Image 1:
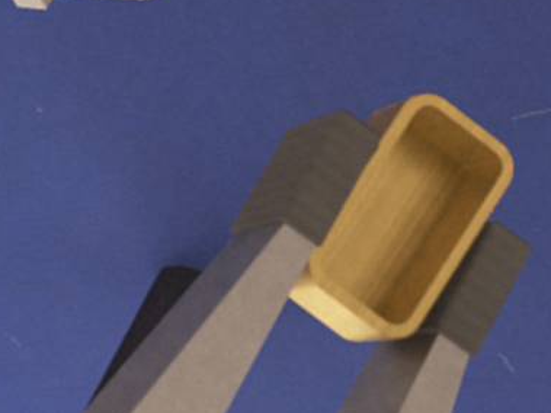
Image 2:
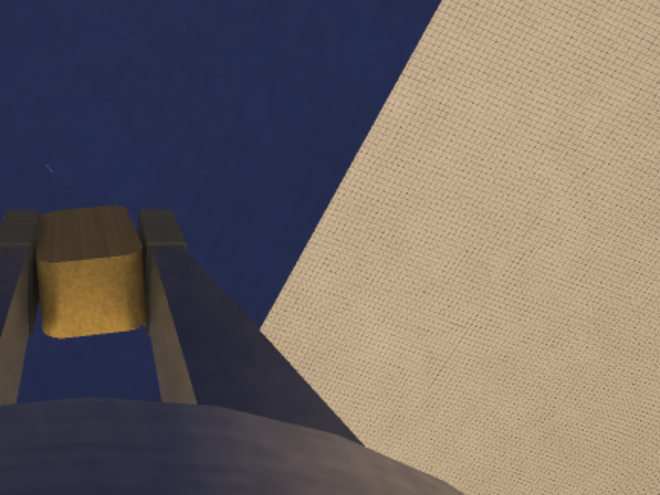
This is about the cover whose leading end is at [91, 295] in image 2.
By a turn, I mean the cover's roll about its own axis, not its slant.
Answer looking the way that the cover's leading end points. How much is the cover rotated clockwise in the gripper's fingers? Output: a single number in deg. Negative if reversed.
-3
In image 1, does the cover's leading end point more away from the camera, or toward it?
Toward
